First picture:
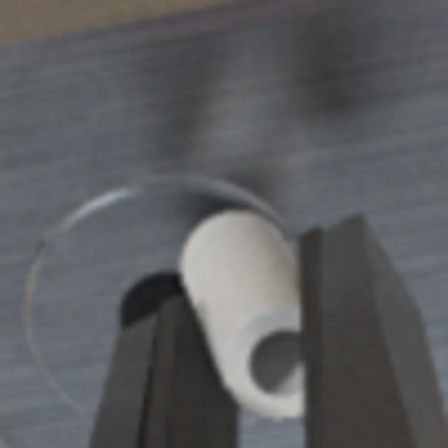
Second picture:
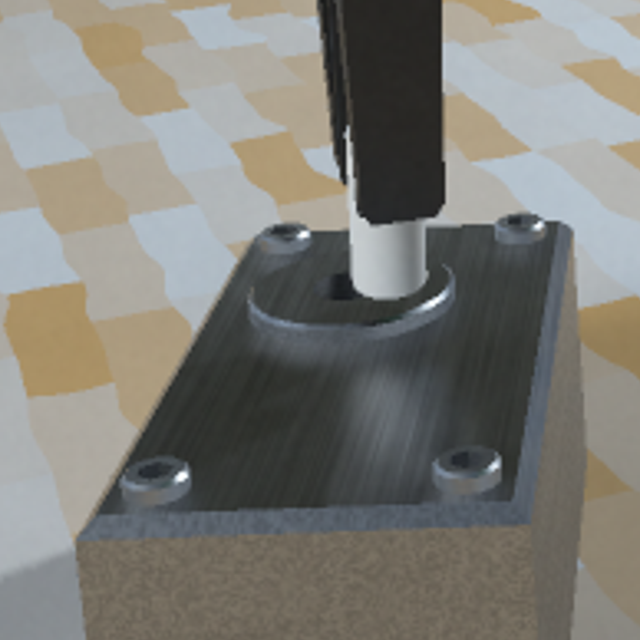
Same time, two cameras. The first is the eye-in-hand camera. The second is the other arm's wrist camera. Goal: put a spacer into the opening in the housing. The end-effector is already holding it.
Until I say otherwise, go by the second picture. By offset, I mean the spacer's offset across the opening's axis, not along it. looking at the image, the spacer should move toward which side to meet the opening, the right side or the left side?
the left side
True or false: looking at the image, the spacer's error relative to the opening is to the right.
True
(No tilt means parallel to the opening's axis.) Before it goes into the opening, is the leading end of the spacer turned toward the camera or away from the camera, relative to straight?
away
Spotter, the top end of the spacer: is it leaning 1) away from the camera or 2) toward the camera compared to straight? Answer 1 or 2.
2
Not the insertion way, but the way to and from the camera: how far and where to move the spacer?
6.4 mm farther from the camera
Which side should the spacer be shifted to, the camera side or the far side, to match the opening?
The far side, 6.4 mm.
